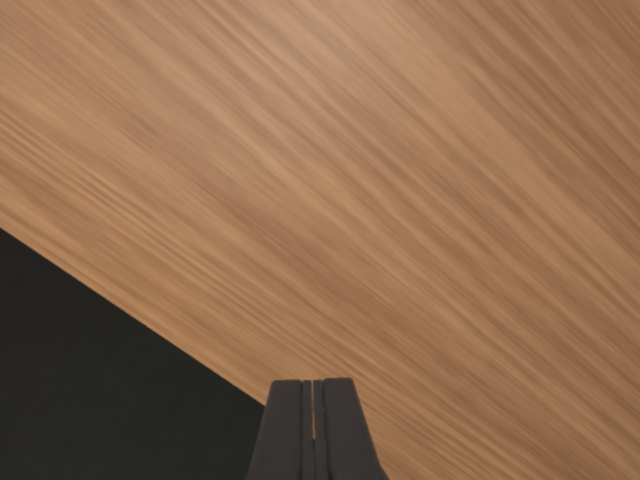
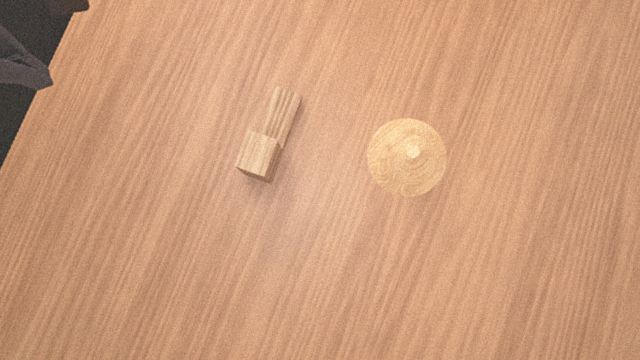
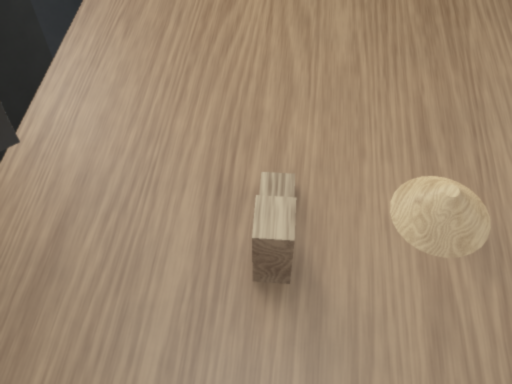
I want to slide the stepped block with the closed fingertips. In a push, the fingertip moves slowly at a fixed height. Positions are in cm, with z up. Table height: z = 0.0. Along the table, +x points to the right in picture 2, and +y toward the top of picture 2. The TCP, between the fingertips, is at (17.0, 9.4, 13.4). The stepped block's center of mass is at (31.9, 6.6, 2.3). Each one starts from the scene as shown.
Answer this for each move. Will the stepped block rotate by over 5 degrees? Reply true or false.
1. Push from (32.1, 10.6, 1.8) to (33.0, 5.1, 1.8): true
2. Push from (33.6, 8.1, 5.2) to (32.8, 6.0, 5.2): true
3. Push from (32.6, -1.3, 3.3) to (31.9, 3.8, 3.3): false
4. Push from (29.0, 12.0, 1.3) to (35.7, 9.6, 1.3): true
